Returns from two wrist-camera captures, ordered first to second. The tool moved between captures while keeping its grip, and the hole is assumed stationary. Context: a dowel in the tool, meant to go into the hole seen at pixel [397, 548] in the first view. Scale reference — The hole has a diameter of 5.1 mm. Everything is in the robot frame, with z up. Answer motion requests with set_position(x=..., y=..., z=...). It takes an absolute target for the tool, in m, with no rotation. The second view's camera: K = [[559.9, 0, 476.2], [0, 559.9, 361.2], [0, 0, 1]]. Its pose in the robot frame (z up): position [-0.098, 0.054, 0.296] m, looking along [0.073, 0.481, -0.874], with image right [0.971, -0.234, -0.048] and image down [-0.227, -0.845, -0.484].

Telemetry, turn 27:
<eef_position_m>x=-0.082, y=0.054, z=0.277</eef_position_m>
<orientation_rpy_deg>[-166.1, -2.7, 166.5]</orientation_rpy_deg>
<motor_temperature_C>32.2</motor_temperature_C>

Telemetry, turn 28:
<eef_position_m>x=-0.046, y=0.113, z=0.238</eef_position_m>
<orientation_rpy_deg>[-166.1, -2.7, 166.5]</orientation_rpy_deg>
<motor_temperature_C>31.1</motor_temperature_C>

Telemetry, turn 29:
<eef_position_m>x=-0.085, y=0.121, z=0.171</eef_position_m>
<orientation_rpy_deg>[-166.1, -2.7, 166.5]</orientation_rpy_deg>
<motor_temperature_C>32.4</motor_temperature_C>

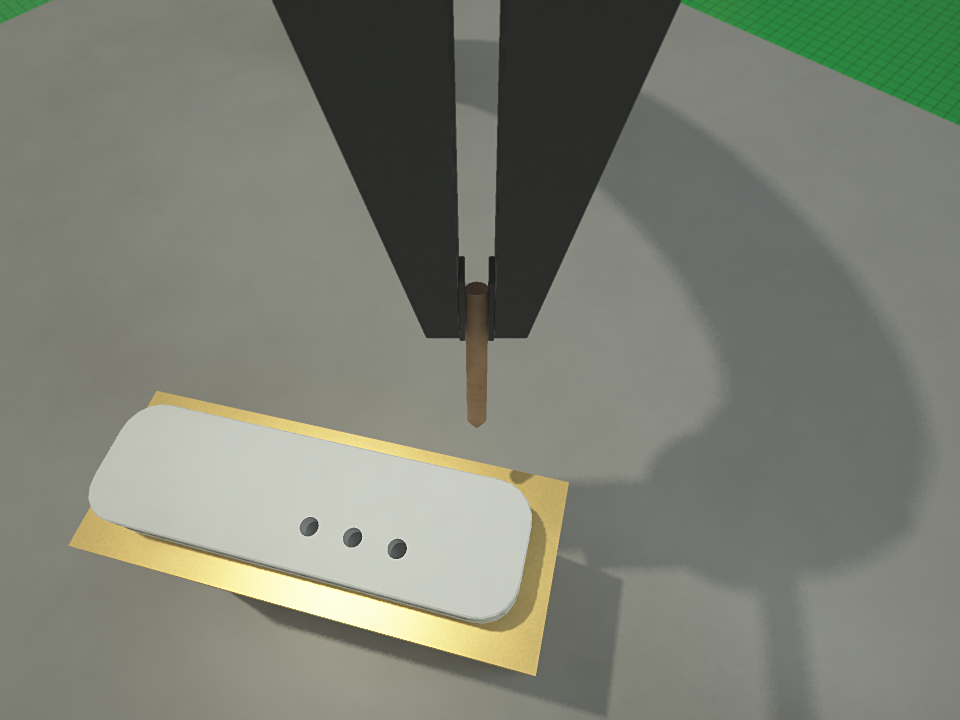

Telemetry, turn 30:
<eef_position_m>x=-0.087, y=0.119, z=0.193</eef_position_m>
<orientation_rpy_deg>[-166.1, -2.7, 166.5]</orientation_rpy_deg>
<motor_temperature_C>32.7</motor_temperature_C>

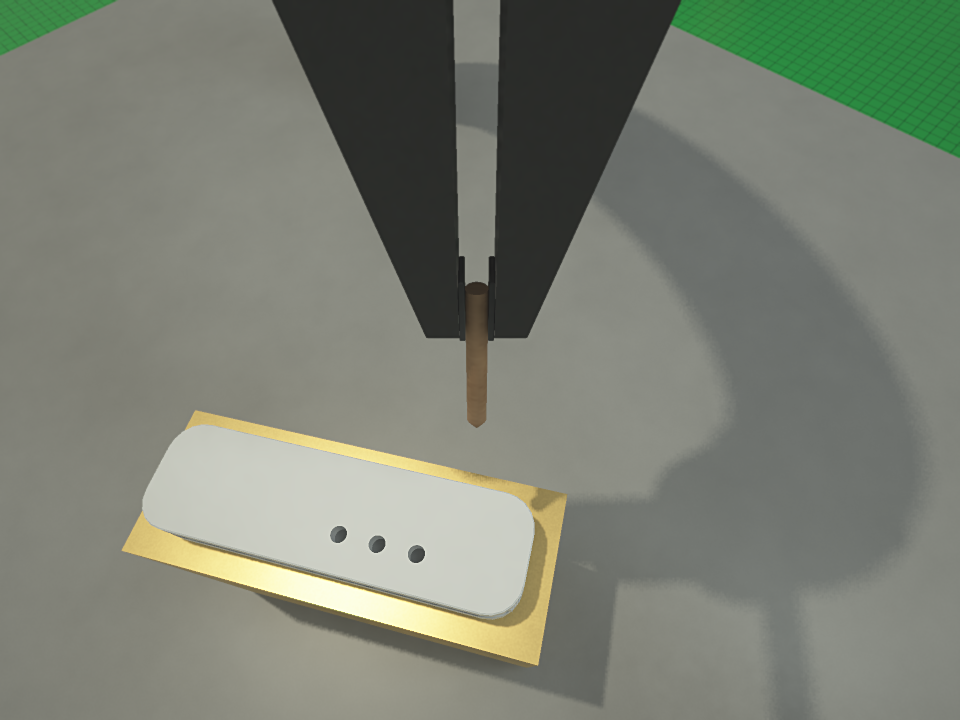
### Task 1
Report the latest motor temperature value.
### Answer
32.7 C

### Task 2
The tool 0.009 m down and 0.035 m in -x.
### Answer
set_position(x=-0.122, y=0.119, z=0.184)

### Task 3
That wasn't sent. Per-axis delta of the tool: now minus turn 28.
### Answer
x=-0.041, y=0.006, z=-0.045
